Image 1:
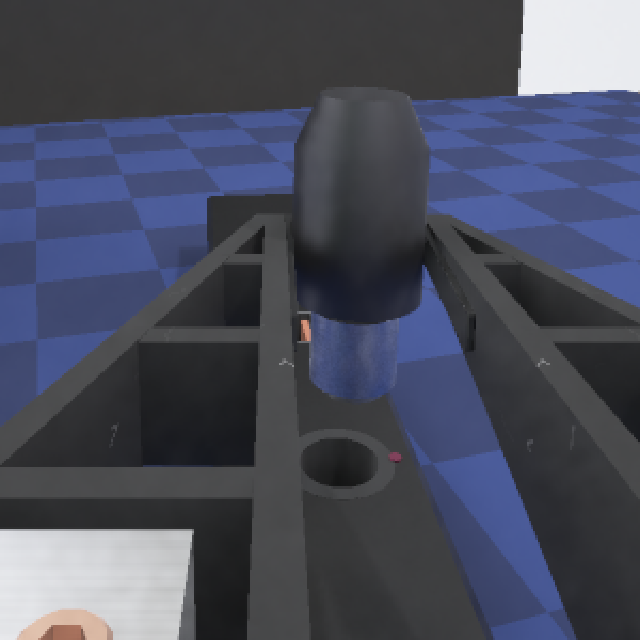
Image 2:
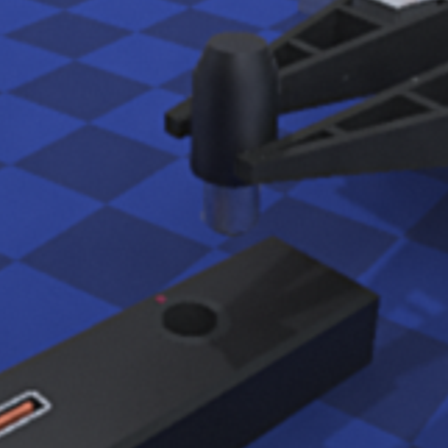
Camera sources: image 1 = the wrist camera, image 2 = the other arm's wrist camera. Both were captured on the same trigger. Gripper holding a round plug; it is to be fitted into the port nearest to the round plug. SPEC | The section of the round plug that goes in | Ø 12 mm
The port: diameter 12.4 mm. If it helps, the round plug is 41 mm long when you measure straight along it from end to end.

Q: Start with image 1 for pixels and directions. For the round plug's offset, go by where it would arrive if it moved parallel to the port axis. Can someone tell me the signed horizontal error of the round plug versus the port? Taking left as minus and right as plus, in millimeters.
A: +1.7 mm

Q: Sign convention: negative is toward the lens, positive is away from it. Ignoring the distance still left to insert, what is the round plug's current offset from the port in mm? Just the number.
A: -10.4
